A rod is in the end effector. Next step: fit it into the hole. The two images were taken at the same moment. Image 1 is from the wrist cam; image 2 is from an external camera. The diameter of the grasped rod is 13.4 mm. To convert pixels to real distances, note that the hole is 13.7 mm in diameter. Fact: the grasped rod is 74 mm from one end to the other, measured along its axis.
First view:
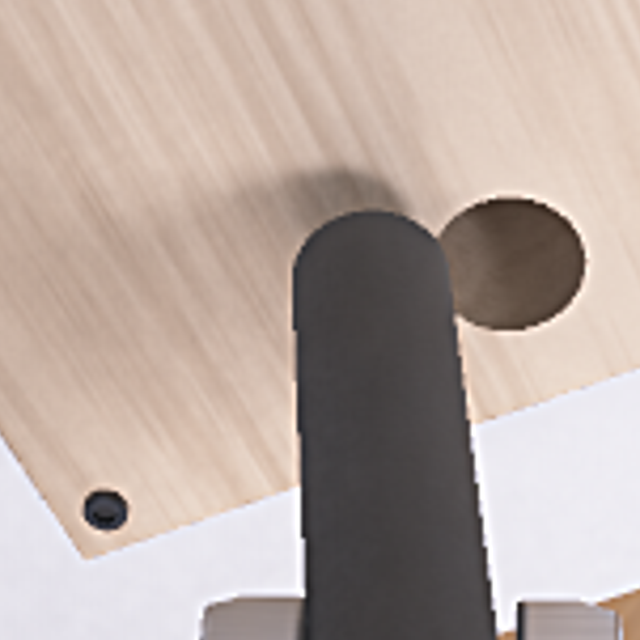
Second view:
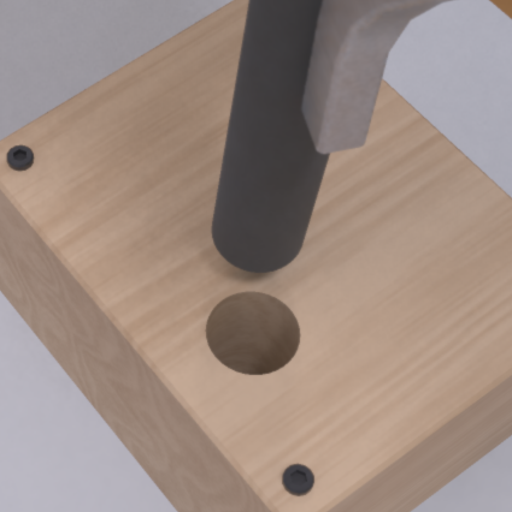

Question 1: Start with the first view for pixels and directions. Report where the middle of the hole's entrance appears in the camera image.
[508, 265]

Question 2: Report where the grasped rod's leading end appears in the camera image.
[369, 270]

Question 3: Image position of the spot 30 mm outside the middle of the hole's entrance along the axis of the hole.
[515, 468]

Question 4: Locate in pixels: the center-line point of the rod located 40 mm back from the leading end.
[395, 563]

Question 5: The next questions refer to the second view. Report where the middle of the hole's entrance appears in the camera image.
[252, 332]

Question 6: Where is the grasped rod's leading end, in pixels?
[256, 236]

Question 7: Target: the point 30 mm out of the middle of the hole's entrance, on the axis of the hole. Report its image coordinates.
[272, 225]

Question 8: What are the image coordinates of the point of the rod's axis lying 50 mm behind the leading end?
[302, 37]

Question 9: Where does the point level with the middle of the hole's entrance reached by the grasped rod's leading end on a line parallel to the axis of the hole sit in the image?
[253, 258]

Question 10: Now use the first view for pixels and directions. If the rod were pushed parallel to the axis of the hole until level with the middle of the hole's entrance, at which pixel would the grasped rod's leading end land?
[371, 230]

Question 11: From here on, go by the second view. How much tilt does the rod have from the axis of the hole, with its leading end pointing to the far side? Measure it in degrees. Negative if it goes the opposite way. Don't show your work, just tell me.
4

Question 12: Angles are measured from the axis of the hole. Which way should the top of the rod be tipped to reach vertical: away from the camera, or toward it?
away

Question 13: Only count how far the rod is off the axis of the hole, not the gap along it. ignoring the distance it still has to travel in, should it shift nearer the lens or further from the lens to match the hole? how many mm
nearer the lens, 12.4 mm

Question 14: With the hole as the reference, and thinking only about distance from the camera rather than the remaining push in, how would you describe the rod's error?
Further from the camera than the target

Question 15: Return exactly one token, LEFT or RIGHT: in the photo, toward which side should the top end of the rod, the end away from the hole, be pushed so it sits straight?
LEFT

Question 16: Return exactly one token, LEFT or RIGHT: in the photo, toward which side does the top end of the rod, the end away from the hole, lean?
RIGHT

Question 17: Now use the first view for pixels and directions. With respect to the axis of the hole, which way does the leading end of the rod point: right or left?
Left
